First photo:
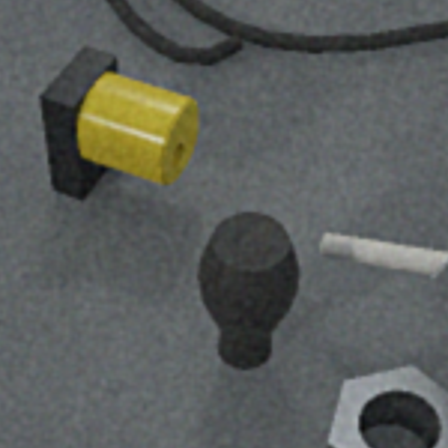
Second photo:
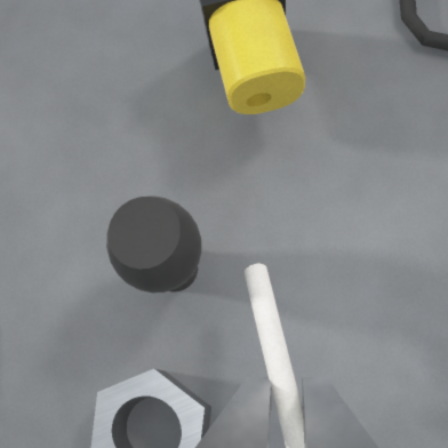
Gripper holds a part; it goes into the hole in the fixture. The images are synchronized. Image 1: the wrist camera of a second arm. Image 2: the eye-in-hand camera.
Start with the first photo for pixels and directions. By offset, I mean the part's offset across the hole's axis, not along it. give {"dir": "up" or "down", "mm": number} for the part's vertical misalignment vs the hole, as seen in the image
{"dir": "down", "mm": 10.6}

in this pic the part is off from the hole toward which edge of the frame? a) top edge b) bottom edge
b

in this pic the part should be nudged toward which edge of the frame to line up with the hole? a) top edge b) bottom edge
a

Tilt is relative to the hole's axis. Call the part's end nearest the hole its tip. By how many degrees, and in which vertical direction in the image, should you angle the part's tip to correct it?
9° up

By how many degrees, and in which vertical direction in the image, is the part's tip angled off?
9° down

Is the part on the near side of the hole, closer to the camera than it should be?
Yes

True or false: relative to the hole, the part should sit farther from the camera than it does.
True

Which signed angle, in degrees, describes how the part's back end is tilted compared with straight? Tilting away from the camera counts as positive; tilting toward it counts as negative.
-12°

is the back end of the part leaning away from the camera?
no

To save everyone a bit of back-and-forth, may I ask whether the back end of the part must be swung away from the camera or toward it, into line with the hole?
Away
